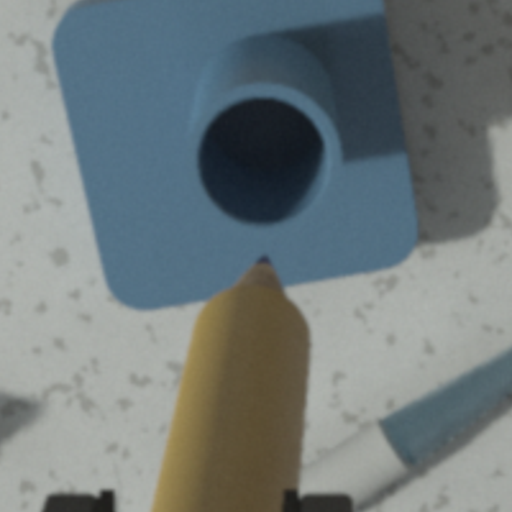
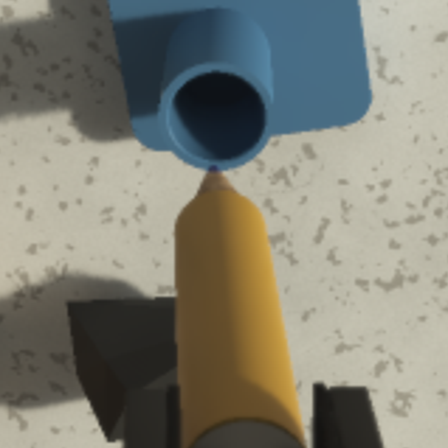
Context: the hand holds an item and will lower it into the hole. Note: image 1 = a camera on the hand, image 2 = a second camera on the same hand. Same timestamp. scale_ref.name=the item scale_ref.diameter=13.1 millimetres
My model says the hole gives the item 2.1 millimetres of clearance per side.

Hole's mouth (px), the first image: (264, 162)
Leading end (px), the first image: (264, 260)
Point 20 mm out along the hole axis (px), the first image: (263, 199)
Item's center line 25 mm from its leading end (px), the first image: (253, 333)
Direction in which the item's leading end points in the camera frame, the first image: [0.00, -0.48, 0.88]
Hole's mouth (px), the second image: (216, 117)
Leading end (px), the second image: (213, 168)
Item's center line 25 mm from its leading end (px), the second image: (219, 226)
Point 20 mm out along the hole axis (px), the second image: (214, 158)
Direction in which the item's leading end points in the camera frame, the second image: [-0.04, -0.27, 0.96]
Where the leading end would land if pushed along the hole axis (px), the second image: (216, 97)
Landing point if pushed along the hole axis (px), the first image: (265, 190)
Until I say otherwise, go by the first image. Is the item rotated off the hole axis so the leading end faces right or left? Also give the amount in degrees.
3° right
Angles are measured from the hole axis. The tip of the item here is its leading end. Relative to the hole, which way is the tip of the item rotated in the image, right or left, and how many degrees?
Right, 3 degrees
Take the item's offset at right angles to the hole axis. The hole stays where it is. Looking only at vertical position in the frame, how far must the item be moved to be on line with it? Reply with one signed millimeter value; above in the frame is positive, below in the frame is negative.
+3.8 mm
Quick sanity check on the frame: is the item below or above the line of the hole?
Below
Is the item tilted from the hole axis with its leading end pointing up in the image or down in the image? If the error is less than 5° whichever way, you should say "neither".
neither
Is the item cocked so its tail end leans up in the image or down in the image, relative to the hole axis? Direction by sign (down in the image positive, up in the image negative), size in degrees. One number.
3
